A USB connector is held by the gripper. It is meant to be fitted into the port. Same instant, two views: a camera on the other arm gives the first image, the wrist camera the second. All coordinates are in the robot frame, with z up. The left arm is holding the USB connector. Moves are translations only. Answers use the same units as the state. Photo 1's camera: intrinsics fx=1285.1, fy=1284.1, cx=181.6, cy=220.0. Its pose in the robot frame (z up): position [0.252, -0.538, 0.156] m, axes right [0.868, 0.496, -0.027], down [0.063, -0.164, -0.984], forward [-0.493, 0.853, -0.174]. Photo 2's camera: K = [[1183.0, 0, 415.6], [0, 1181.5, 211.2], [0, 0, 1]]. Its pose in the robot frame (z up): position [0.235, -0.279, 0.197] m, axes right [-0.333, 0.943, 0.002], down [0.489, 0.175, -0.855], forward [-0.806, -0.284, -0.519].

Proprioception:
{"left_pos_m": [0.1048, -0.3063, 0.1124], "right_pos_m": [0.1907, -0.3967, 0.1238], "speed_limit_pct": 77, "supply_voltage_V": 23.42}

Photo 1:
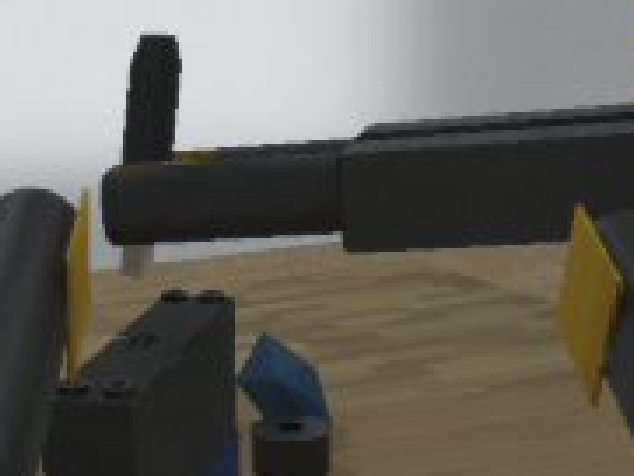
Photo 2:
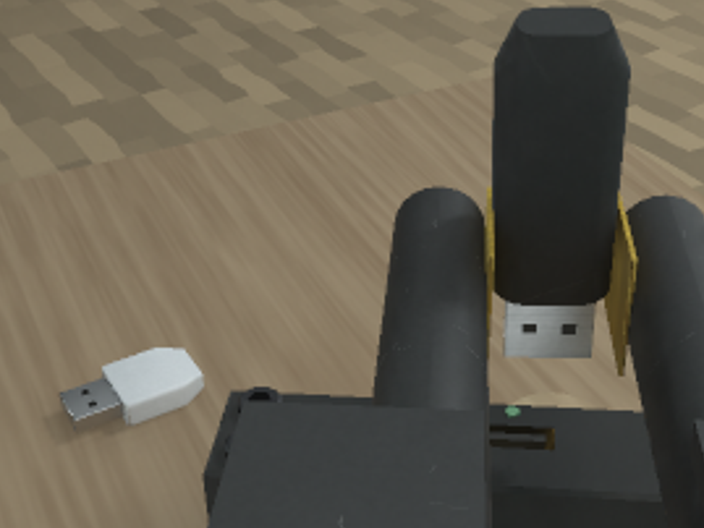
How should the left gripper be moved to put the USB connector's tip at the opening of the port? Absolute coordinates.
[0.1080, -0.3097, 0.0977]
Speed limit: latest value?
77%
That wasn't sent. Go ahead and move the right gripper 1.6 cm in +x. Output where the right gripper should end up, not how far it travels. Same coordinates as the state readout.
[0.2067, -0.3967, 0.1238]
